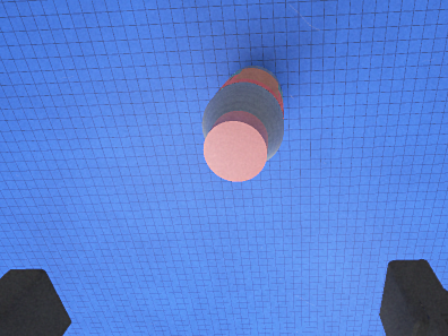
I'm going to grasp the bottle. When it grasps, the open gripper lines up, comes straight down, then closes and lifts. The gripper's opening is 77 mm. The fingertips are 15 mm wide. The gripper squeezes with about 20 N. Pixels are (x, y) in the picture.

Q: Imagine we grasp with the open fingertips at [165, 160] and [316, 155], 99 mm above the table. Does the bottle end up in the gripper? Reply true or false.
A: true
